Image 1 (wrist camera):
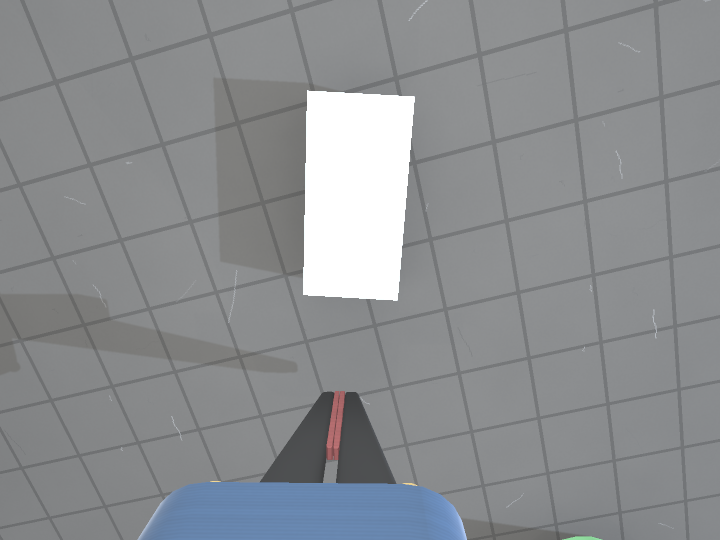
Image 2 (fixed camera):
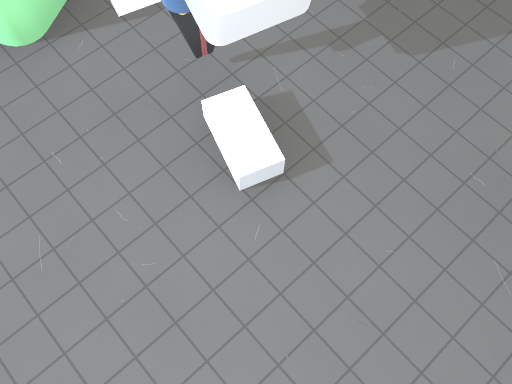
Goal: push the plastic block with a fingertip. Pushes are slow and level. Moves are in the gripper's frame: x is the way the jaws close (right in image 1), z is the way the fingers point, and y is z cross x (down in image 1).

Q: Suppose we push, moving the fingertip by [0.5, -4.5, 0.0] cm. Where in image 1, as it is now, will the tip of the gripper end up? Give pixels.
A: [351, 276]

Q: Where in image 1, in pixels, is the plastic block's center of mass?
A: [356, 200]

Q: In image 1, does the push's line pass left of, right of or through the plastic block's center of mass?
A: Through it

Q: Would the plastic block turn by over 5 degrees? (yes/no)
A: no
